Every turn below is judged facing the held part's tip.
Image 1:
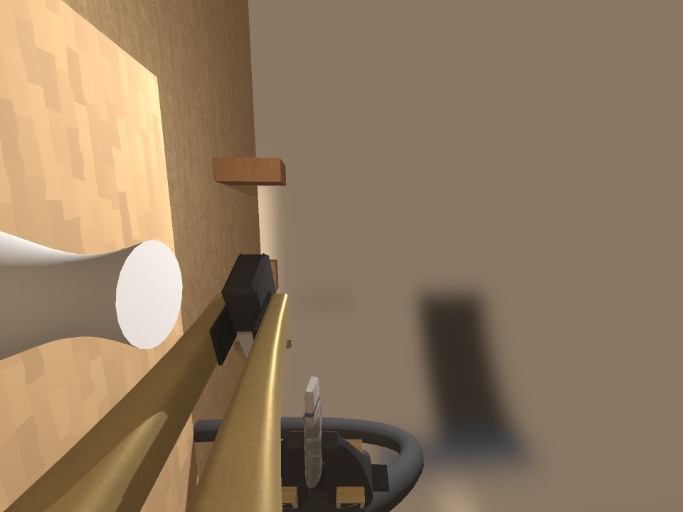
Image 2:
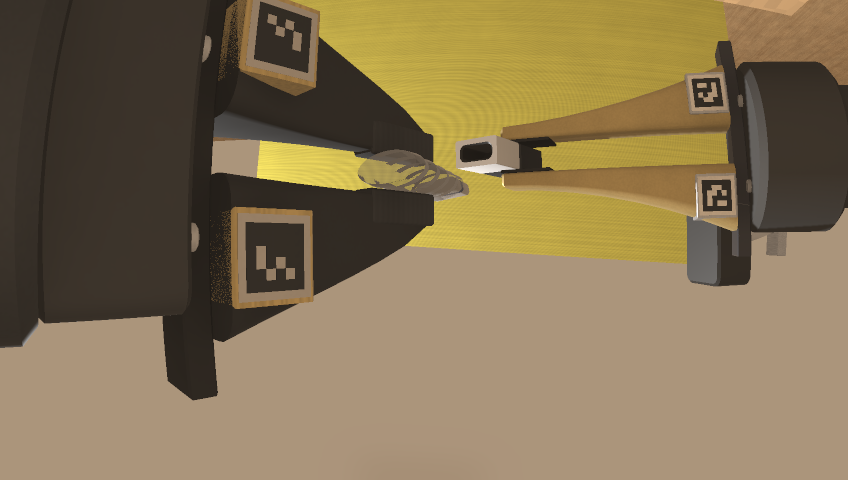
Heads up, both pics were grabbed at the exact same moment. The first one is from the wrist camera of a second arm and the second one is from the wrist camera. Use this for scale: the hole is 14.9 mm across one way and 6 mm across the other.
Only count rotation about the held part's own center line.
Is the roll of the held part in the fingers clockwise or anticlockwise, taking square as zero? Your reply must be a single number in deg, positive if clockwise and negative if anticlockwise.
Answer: 10

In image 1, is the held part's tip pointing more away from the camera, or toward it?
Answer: toward
